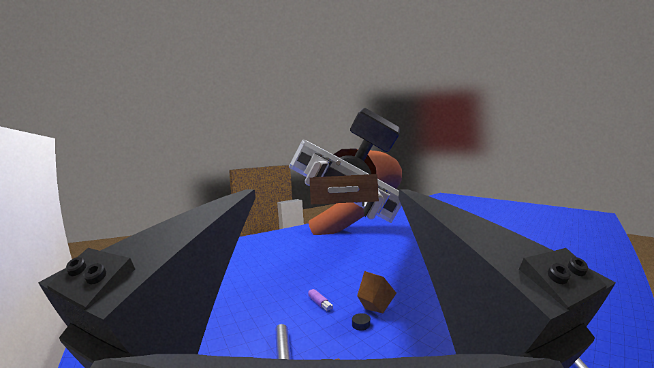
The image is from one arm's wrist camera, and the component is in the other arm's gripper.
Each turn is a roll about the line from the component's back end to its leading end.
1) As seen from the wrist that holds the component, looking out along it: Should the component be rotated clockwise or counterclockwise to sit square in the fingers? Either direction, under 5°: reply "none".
Counterclockwise
